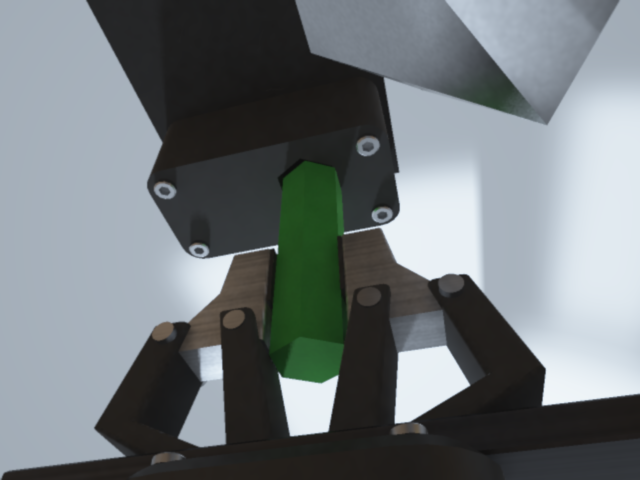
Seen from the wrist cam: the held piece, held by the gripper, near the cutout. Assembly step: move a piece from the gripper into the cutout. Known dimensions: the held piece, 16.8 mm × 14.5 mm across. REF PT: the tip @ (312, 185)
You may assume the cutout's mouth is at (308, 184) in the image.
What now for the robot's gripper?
Move the piece 1.2 mm left. Then guide it straight in.
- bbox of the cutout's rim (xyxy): [278, 159, 338, 207]
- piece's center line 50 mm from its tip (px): (311, 334)
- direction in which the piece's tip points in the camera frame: [0.01, -0.68, 0.73]
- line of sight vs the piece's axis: 37°
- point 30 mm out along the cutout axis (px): (308, 262)
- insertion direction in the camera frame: [0.00, -0.68, 0.73]
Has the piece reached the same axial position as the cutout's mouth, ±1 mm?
yes
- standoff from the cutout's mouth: 0.2 mm
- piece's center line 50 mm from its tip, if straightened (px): (314, 333)
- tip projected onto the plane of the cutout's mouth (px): (312, 184)
